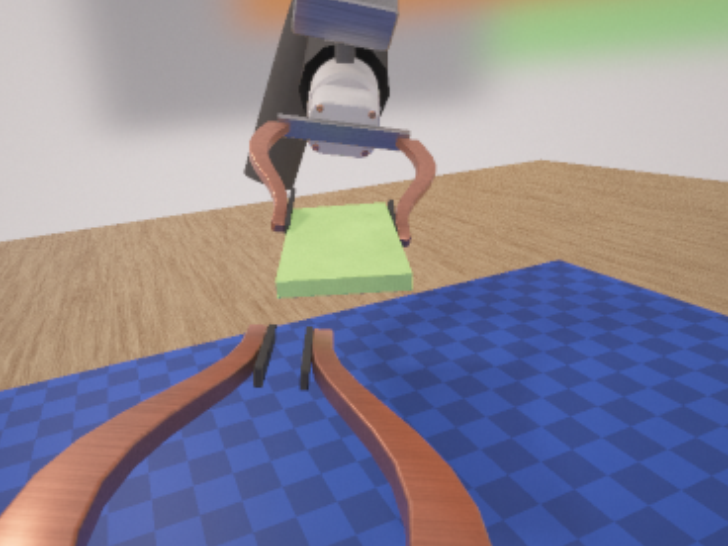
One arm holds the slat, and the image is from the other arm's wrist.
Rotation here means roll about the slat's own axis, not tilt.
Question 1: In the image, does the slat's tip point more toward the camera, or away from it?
Toward
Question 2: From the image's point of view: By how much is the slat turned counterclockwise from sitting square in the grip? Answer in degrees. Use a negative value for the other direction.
11
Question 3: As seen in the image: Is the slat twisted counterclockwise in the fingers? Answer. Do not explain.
Yes
